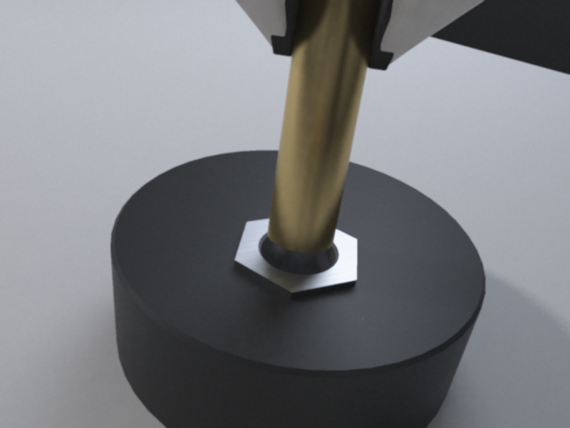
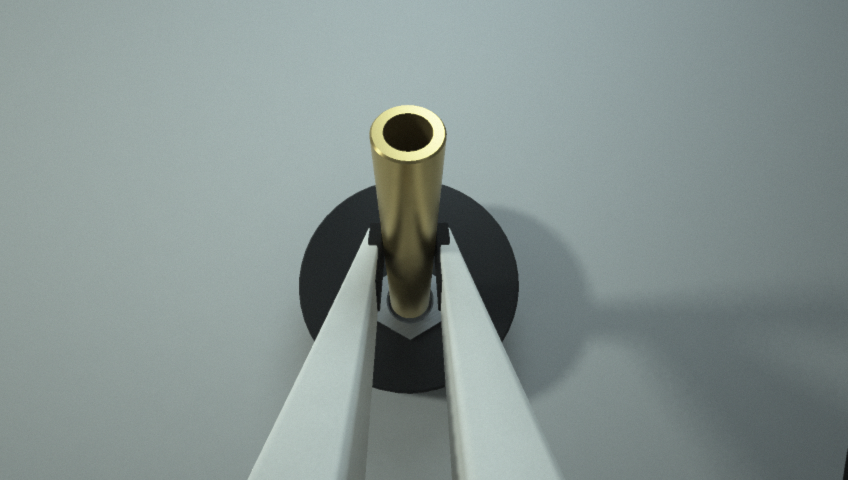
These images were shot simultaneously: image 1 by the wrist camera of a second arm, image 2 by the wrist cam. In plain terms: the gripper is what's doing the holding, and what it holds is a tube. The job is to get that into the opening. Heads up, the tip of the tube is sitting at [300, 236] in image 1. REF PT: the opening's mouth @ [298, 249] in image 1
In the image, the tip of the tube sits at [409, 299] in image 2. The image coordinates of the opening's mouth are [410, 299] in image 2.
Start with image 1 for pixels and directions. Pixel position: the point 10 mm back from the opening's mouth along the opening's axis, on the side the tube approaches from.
[302, 222]

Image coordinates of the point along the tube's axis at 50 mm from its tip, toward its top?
[328, 69]

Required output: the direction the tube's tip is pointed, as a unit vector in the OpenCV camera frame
[-0.13, 0.90, 0.42]

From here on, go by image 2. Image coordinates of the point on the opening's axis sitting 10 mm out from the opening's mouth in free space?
[409, 295]

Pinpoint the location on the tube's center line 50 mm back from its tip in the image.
[409, 257]

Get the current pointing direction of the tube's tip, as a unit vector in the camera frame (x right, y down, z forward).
[-0.03, 0.47, 0.88]

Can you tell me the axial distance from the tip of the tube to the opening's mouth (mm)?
5.6 mm

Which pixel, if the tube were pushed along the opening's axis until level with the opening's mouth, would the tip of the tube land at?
[410, 301]

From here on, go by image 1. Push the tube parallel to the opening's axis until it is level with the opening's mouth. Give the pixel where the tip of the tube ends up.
[298, 251]

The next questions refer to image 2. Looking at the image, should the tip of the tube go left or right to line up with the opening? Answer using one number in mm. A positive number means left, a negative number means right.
0.0

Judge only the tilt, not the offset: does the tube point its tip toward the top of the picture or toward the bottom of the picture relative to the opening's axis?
down
